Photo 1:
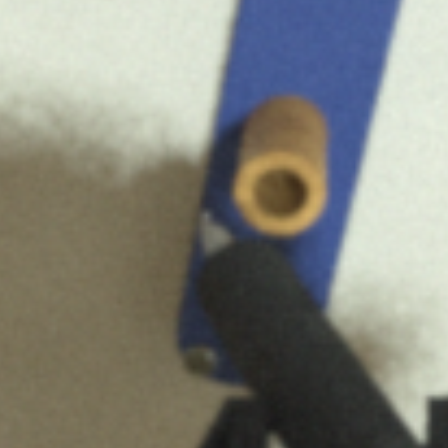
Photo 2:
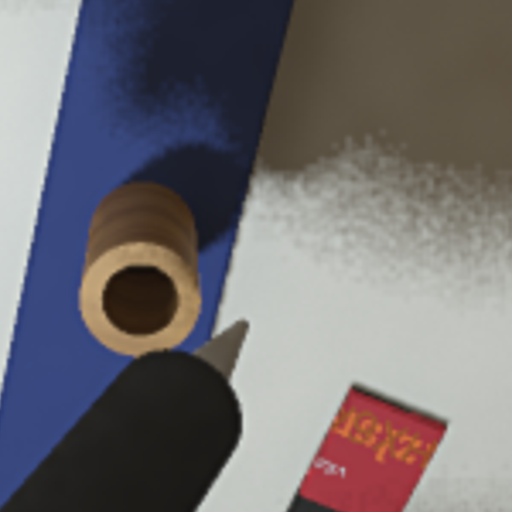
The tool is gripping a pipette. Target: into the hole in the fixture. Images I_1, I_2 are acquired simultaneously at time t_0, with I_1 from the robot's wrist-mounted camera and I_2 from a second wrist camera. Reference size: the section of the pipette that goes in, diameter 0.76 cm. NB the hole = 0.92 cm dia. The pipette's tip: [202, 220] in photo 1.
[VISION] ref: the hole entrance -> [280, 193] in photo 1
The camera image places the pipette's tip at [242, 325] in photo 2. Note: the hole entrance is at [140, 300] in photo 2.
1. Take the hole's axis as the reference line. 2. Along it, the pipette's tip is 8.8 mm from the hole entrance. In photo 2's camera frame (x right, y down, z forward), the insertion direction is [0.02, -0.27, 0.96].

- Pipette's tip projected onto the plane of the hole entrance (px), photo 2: [238, 297]
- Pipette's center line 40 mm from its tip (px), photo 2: [111, 498]
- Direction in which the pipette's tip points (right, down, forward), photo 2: [0.36, -0.28, 0.89]
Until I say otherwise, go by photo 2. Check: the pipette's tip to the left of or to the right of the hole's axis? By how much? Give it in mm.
Right, 11.6 mm
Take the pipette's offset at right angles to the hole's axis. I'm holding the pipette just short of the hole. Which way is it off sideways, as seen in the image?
Right.
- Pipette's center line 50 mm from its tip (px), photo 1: [304, 376]
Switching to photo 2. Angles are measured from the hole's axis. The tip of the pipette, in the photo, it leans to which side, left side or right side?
right
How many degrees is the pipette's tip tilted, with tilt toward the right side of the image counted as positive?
20°
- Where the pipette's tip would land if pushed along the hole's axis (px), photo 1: [207, 195]
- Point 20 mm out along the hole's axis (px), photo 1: [274, 251]
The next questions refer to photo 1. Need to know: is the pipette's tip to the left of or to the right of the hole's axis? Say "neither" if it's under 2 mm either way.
Left
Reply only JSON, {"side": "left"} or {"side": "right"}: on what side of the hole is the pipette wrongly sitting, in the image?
{"side": "left"}
